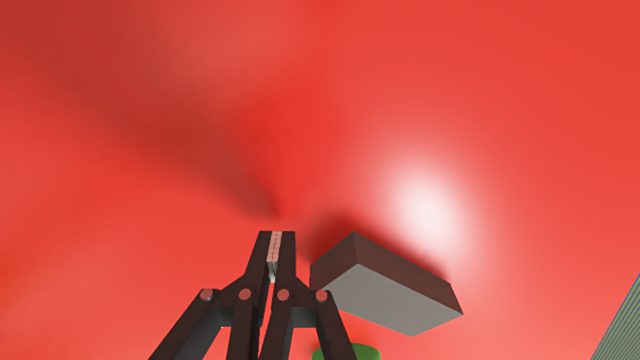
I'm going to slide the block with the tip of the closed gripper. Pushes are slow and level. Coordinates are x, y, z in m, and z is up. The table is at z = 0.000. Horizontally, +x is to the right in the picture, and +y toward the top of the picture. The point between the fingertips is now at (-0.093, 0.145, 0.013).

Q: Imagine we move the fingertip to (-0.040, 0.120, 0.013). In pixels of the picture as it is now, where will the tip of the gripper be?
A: (372, 269)

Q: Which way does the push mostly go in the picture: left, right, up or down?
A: right

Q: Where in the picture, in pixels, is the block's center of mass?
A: (385, 290)

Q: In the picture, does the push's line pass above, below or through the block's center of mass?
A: Above it

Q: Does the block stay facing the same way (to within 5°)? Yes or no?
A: No
